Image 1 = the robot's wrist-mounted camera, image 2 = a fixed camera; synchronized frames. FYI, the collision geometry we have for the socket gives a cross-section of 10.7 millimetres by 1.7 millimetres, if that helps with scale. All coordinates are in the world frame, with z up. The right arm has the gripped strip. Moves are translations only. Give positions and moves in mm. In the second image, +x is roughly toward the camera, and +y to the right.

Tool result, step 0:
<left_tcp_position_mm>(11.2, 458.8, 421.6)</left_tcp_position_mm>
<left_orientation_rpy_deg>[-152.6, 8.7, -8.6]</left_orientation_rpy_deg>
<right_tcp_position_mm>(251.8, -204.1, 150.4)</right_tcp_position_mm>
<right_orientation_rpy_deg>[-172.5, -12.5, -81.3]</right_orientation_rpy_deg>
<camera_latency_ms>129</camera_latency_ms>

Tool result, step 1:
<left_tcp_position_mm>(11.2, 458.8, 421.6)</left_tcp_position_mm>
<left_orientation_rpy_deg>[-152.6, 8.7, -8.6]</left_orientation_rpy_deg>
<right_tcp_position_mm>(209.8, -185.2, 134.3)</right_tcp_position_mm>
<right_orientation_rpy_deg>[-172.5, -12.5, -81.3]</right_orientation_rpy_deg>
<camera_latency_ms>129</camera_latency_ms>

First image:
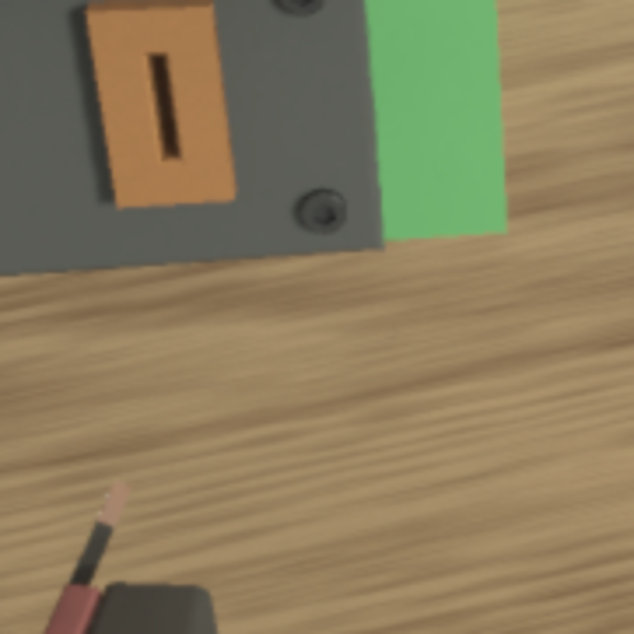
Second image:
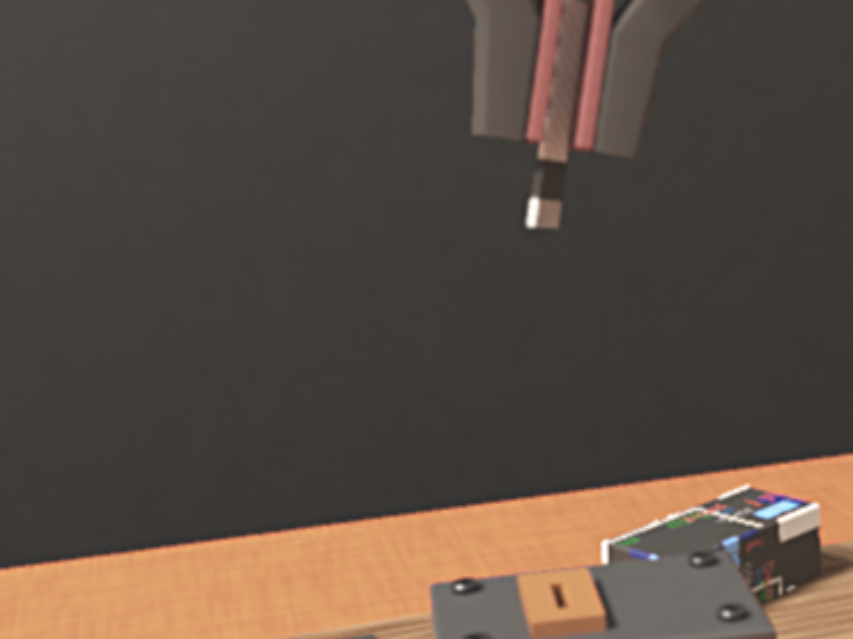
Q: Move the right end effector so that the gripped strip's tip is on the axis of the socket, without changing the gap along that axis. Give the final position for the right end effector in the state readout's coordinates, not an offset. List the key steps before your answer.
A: Now at (209.8, -185.2, 134.3)
Move by (7.9, -0.3, 0.0)
x: 209.8 + 7.9 = 217.7
y: -185.2 - 0.3 = -185.5
z: 134.3 + 0.0 = 134.3
So: (217.7, -185.5, 134.3)

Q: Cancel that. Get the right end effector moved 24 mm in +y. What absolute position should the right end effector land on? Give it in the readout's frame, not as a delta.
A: (209.8, -161.2, 134.3)

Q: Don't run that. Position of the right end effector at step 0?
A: (251.8, -204.1, 150.4)
